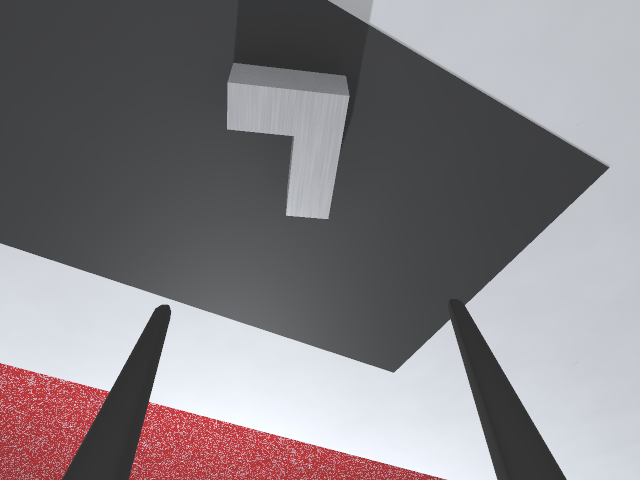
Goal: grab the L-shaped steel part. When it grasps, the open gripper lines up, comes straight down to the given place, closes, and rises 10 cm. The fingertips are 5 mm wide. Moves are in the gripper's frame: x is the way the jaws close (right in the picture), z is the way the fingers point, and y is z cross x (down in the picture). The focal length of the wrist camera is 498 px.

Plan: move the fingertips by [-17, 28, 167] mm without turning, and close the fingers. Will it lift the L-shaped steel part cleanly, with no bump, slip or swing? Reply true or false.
true

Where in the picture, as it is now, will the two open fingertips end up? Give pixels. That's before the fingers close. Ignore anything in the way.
[210, 124] and [345, 123]
